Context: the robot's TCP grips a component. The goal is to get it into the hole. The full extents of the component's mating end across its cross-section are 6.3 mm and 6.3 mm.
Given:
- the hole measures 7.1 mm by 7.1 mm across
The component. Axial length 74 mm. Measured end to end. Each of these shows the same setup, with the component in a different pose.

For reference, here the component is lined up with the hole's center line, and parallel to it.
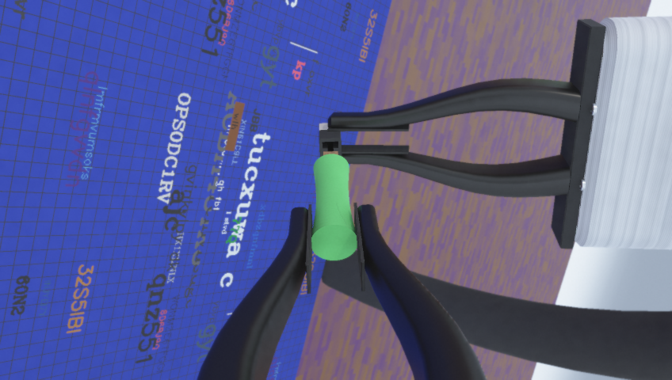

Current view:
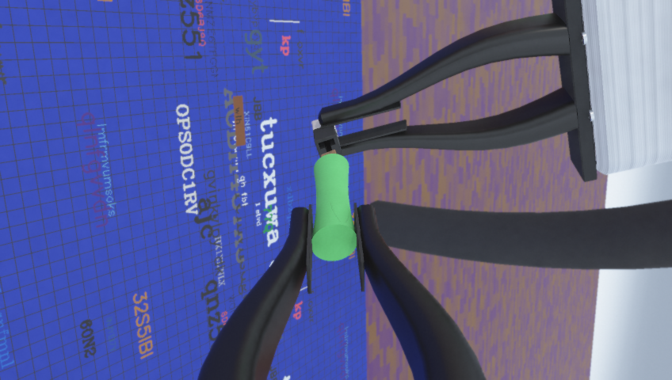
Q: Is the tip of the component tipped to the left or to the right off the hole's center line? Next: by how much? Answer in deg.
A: Right, 3 degrees
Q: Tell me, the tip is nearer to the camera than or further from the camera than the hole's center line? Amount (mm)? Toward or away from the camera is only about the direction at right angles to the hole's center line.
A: Further, 1.4 mm
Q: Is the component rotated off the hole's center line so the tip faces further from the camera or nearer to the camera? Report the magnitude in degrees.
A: Further, 5 degrees
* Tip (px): [330, 158]
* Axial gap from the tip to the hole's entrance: 7.8 mm

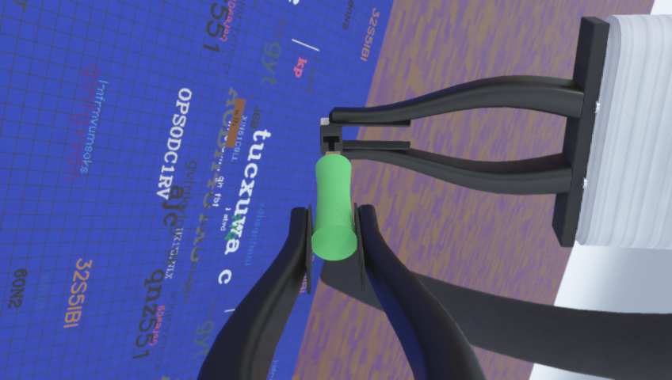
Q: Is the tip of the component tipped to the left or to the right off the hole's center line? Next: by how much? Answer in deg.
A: Right, 1 degree
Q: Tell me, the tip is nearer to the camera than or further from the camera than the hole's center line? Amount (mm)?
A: Further, 2.6 mm
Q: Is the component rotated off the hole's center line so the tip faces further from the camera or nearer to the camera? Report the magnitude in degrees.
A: 0 degrees
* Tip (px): [333, 158]
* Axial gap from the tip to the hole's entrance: 11.1 mm

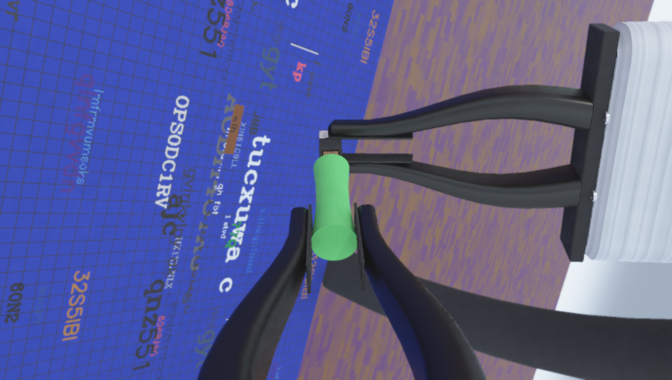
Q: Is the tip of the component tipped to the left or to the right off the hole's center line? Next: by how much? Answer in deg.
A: 0 degrees
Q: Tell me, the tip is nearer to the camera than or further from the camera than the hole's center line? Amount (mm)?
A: Nearer, 0.2 mm
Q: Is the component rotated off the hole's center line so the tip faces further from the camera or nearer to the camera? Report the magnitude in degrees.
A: 0 degrees
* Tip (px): [330, 158]
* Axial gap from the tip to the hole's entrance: 0.2 mm

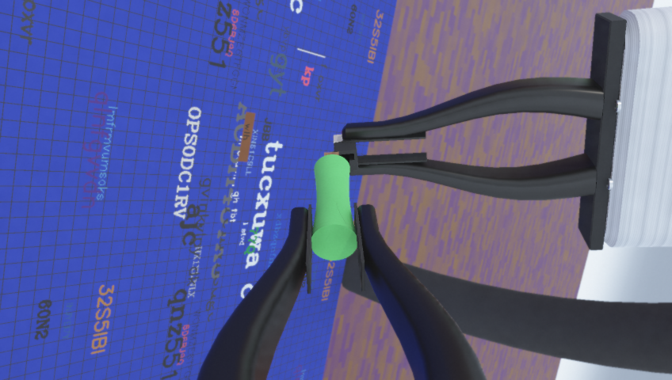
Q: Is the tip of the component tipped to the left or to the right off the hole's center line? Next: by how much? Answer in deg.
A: 0 degrees
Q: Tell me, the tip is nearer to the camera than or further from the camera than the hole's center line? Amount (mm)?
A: Nearer, 3.1 mm
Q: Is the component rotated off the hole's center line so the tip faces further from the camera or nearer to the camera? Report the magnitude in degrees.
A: 0 degrees
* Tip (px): [331, 158]
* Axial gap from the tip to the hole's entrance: 3.1 mm
